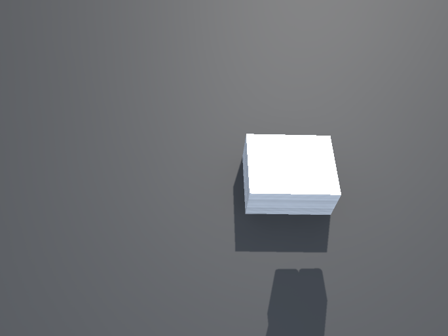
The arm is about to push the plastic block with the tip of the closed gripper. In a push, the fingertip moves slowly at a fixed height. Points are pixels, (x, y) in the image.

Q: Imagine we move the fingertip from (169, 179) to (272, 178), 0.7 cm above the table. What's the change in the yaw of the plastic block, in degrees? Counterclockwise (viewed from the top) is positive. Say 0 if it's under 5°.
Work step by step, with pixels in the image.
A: In the image, it goes mostly right.
The center of mass is at (288, 174). Projected to the push's height, it's at (286, 178).
The push's line passes through the center of mass.
Pushing right, through the center of mass, slides it with almost no turn.
Answer: 0
